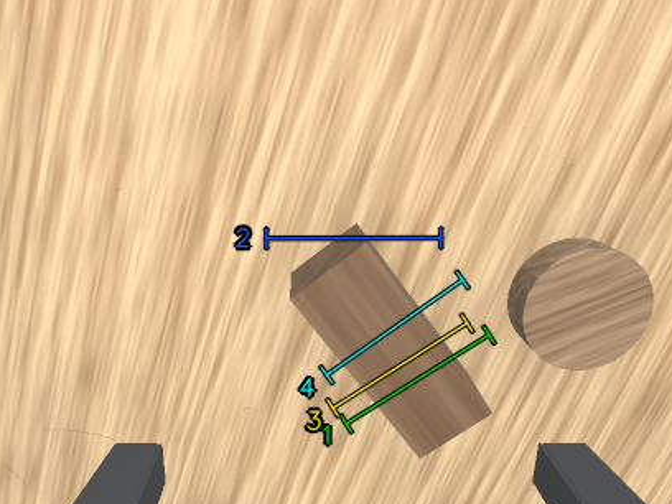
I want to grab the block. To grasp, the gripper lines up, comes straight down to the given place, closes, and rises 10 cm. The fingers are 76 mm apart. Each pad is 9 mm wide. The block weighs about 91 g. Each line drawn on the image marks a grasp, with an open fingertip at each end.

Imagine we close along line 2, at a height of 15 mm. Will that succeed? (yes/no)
no
